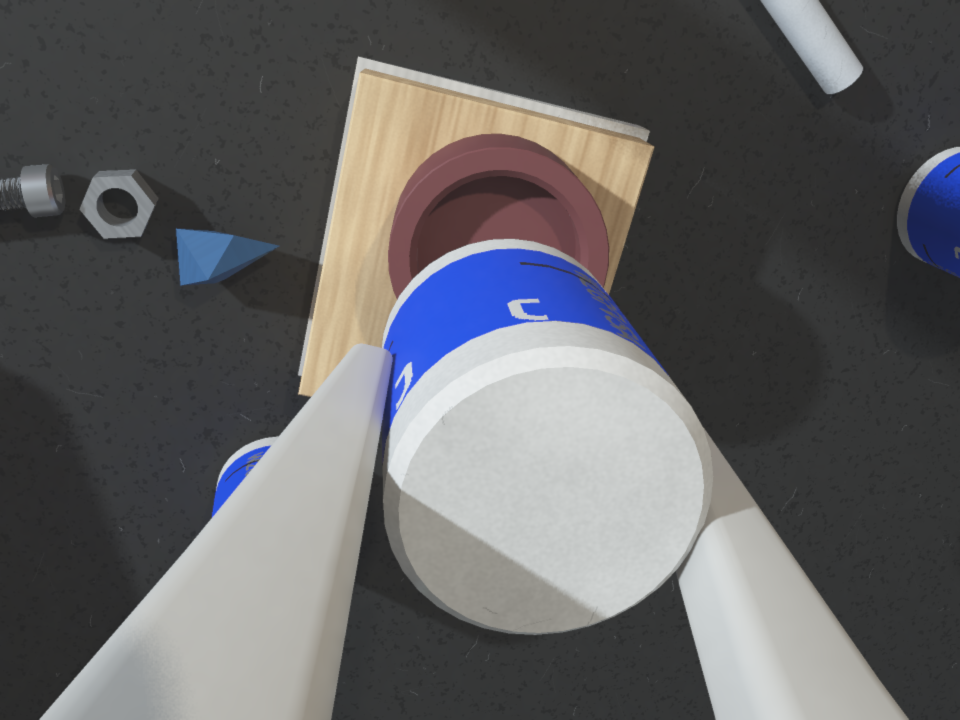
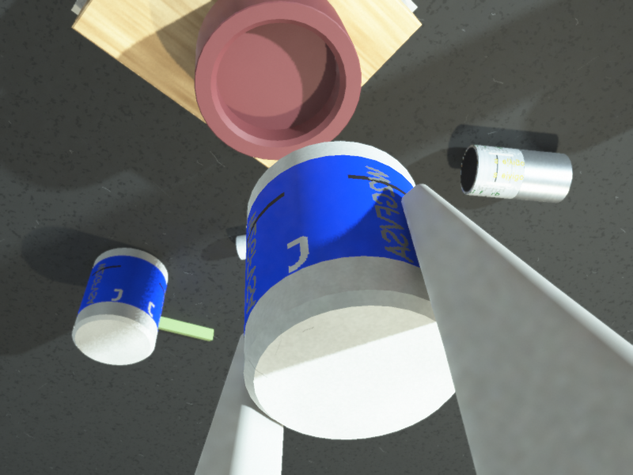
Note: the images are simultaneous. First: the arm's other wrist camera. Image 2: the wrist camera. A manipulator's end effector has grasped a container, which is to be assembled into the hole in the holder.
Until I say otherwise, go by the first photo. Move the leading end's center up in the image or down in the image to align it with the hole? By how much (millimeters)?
5.1 mm down
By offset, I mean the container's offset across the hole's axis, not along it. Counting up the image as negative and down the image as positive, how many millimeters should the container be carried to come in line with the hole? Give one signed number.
+5.1 mm
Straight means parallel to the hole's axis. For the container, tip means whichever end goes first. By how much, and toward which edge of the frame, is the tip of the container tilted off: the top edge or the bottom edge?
2° toward the top edge
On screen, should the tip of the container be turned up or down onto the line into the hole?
down
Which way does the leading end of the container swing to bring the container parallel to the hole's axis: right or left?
right
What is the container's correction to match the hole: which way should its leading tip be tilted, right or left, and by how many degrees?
Right, 4 degrees
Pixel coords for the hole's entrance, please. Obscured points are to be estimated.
[499, 260]
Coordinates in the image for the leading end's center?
[500, 351]
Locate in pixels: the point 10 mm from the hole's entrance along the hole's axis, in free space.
[501, 269]
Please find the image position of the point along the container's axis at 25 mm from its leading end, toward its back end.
[520, 409]
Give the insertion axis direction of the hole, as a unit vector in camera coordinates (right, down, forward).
[-0.05, -0.36, 0.93]
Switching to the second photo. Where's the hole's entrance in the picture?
[279, 87]
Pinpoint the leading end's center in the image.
[332, 211]
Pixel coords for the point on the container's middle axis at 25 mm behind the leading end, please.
[342, 275]
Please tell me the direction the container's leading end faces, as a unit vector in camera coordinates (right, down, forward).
[-0.06, -0.64, 0.77]
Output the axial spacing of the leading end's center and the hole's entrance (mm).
87.3
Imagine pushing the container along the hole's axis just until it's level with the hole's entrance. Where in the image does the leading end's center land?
[297, 80]
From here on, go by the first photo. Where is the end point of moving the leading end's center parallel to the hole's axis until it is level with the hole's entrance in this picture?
[480, 243]
